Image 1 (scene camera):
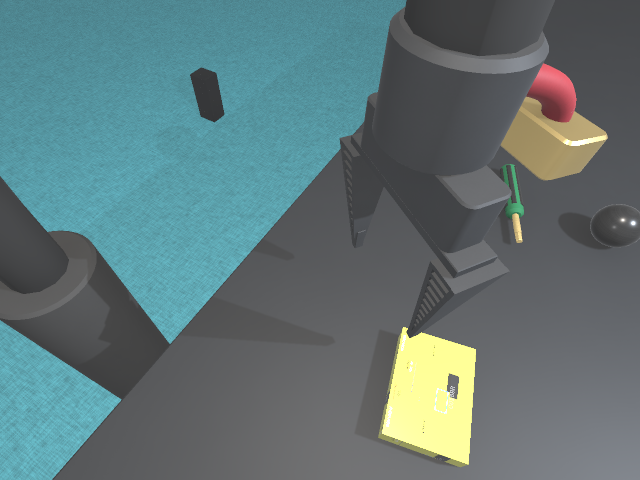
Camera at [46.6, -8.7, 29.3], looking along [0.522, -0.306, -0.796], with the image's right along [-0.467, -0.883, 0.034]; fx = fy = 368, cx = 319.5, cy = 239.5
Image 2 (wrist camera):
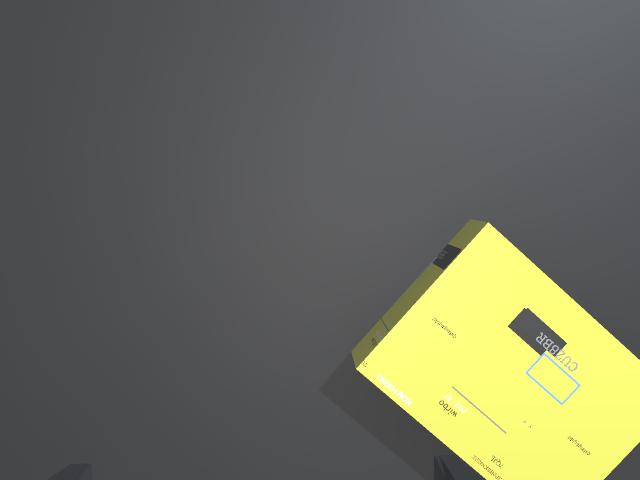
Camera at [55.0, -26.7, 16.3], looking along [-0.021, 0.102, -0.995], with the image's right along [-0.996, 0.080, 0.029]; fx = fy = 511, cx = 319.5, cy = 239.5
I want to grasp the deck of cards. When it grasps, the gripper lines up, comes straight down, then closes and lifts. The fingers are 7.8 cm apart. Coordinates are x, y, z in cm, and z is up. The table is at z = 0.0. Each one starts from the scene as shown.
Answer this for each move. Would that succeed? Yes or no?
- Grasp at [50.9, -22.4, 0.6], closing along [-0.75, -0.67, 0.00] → Yes
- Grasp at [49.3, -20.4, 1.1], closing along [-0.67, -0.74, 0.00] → Yes
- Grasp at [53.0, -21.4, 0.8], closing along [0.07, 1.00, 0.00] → No
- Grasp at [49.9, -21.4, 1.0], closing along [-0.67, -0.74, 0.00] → Yes
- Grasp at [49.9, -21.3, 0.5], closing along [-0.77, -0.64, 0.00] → Yes
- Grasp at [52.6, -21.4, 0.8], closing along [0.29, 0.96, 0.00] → No
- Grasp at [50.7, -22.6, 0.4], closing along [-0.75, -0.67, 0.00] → Yes
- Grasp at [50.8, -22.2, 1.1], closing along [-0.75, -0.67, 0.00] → Yes
